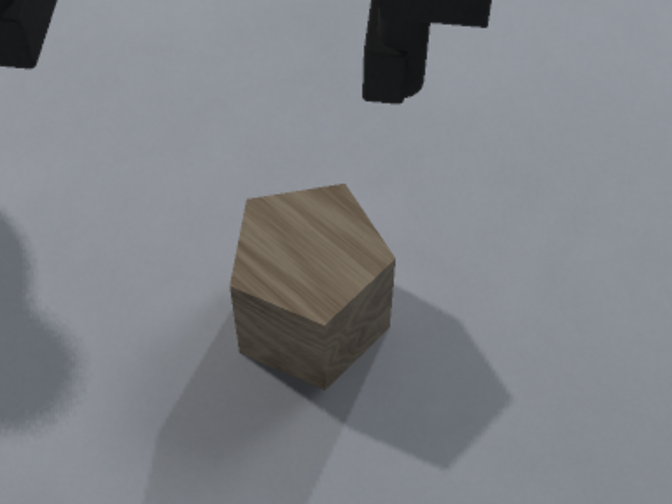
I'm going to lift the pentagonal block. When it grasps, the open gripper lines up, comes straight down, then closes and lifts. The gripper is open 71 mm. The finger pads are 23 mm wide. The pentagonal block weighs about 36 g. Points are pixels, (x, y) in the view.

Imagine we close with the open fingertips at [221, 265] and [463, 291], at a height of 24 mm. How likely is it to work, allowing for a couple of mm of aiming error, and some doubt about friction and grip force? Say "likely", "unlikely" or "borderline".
likely
